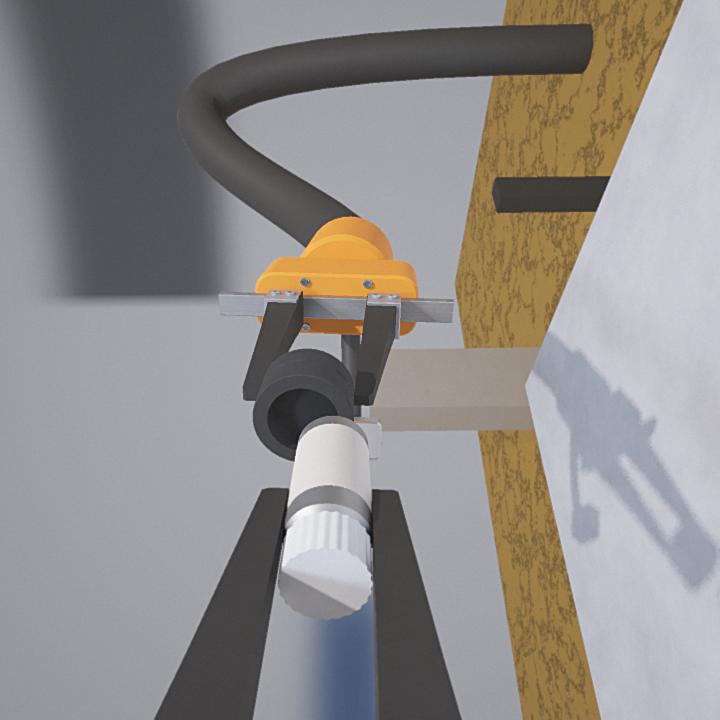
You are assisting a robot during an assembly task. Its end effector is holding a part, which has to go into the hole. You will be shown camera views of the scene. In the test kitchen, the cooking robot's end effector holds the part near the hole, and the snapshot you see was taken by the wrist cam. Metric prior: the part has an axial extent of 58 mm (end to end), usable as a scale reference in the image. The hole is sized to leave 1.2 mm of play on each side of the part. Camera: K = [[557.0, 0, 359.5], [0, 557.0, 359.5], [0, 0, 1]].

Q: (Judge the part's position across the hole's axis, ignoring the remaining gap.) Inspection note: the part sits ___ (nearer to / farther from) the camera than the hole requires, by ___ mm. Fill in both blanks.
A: Nearer to, 2 mm
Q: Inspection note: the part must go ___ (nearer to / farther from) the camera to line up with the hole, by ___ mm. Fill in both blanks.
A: Farther from, 2 mm
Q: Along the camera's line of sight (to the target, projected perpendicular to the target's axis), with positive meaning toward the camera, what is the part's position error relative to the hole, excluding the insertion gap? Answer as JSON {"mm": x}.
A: {"mm": 2}
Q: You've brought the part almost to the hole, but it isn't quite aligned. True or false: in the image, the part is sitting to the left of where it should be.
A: False
